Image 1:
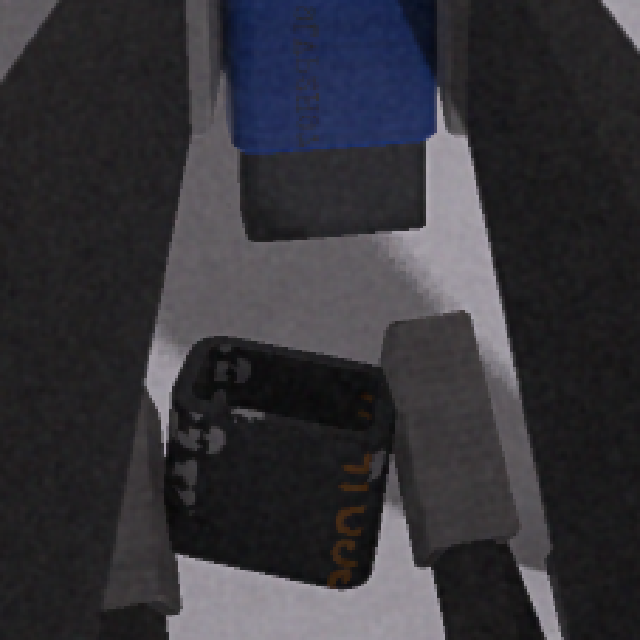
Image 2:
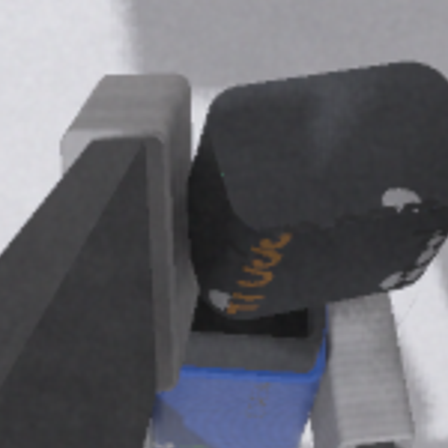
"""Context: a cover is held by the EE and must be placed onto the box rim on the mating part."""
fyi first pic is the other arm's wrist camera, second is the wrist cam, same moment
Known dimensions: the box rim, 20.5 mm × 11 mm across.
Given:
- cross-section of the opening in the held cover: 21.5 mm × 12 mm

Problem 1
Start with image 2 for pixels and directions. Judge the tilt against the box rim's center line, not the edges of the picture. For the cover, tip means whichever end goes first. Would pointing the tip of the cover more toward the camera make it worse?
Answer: Yes
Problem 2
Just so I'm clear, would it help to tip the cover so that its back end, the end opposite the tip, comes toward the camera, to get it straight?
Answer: Yes
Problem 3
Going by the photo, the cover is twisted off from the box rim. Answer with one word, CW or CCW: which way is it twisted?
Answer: CCW
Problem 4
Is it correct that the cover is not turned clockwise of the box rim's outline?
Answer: Yes
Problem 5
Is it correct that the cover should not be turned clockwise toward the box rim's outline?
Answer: No
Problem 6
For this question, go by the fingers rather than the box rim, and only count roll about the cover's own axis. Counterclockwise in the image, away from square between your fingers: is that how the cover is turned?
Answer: Yes
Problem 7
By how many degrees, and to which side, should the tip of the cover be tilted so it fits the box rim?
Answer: 6° to the right
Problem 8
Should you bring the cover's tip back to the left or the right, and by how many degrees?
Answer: The right, 6°
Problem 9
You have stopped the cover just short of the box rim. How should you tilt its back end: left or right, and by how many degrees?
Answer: Left, 6°
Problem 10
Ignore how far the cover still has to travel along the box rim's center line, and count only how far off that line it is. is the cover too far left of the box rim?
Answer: no
